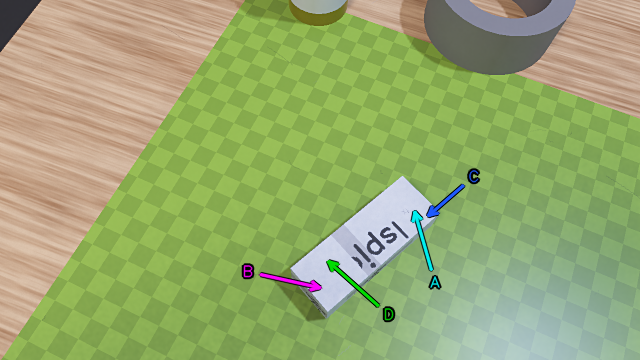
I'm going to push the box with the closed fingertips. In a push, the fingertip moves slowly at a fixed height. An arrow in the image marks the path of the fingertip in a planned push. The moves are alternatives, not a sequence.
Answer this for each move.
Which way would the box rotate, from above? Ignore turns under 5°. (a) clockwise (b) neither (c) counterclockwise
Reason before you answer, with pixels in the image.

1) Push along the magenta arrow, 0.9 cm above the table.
Center of mass: [365, 245]
Path: [261, 274] to [319, 287]
Looking along the push, its line passes 3.4 cm right of the center of mass.
Pushing on the right turns it counterclockwise.
Answer: c

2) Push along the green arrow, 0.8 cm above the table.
Center of mass: [365, 245]
Path: [377, 305] to [328, 261]
Looking along the push, its line passes 2.4 cm left of the center of mass.
Pushing on the left turns it clockwise.
Answer: a
